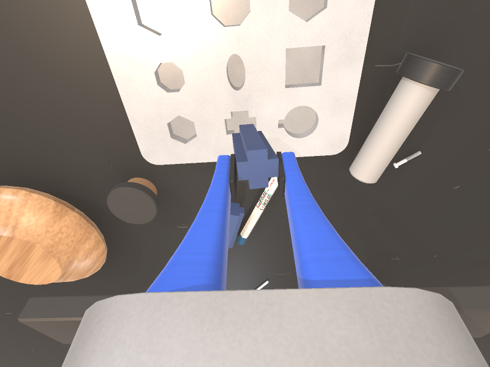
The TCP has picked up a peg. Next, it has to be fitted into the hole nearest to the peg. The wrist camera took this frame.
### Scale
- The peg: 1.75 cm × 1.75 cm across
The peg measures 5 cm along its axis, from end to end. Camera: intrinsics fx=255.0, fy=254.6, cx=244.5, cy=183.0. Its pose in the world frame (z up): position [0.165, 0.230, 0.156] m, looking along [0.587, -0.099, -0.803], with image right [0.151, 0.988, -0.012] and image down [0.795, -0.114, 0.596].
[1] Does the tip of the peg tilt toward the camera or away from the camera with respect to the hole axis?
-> Away

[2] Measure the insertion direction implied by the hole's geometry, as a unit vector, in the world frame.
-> [0.00, 0.00, -1.00]

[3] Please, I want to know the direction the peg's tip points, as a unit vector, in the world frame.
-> [0.19, -0.13, -0.97]

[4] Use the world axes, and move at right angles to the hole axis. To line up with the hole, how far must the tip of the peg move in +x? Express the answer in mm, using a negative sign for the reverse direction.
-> -1

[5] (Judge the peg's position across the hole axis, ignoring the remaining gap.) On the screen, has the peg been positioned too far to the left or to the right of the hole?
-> It has been positioned too far to the right.

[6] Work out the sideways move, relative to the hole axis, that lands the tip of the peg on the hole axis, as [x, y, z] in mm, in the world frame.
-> [-1.1, -4.1, 0.0]

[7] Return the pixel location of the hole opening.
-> (240, 126)

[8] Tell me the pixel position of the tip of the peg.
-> (247, 138)

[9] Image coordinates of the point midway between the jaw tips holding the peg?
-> (256, 161)

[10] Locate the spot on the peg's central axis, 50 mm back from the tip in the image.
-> (258, 169)

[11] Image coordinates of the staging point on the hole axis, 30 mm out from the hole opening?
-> (239, 148)

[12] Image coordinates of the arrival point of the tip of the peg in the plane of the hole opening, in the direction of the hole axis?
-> (247, 127)
